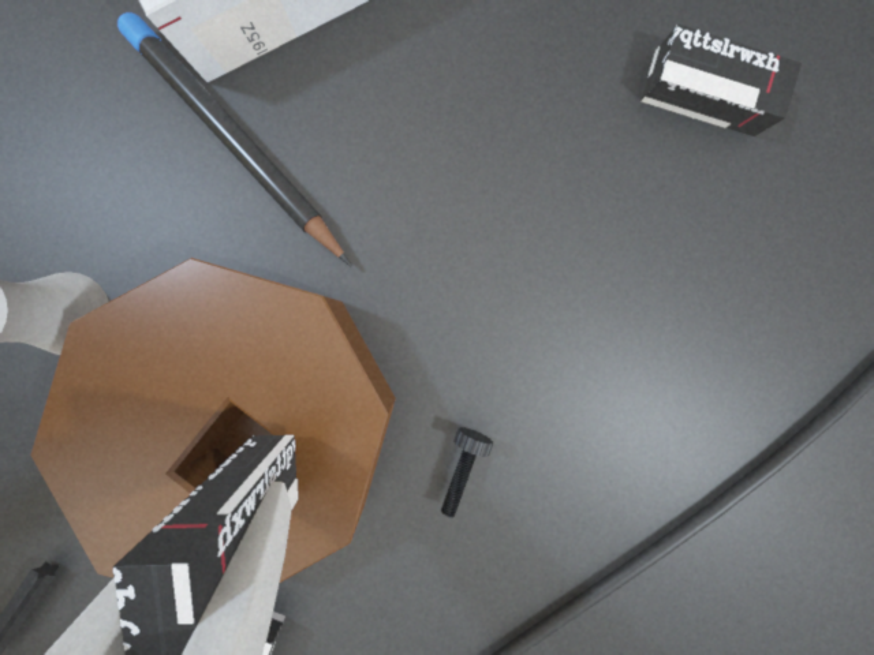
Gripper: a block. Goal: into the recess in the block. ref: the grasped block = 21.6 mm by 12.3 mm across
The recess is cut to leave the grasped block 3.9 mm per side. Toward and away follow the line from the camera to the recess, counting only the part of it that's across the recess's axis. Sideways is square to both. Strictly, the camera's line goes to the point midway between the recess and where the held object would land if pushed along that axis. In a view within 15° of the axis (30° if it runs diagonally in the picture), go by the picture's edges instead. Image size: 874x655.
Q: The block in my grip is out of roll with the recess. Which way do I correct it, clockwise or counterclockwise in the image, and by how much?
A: Clockwise, by 38.7°.

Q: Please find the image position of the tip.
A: (276, 467)

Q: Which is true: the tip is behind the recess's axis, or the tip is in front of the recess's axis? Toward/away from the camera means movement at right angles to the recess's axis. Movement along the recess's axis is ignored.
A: in front

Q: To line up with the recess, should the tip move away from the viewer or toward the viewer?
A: away

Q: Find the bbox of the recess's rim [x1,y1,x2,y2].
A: [170, 402, 277, 511]

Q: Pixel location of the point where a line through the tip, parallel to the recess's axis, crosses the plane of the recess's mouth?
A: (280, 463)

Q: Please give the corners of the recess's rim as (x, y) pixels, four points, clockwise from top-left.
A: (228, 402), (277, 440), (219, 511), (170, 473)

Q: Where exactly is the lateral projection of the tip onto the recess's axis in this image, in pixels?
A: (217, 461)

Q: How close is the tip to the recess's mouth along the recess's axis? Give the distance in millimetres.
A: 3 mm

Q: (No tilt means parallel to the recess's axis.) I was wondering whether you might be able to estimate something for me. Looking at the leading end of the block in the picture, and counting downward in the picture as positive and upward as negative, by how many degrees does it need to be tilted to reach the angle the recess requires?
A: +7.1°

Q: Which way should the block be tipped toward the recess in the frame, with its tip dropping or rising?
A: dropping

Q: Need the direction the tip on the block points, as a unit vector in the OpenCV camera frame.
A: [-0.04, -0.14, 0.99]

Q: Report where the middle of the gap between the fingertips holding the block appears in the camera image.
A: (252, 491)

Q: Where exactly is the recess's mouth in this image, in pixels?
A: (224, 457)
